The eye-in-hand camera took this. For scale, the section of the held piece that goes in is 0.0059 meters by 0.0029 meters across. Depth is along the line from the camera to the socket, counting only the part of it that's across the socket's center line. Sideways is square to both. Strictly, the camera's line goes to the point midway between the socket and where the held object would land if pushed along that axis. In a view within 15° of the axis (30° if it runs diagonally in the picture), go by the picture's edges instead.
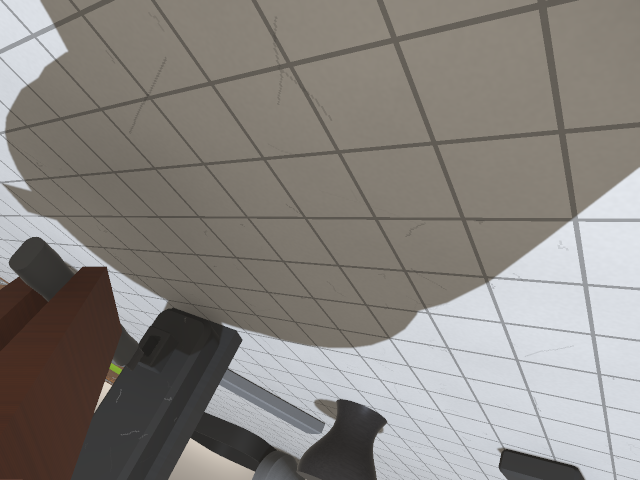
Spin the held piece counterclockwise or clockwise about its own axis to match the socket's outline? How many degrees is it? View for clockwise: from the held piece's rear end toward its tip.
0 deg
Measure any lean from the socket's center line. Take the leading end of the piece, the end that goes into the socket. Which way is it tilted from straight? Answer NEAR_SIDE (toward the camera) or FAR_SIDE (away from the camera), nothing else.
FAR_SIDE
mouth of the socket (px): x=150, y=344
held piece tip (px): x=134, y=360
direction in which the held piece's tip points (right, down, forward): [0.00, 0.53, 0.85]
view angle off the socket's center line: 36 deg
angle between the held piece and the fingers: 60 deg
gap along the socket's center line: 2 mm
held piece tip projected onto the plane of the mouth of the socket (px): x=137, y=362
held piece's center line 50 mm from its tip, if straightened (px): x=21, y=264
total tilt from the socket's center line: 9 deg
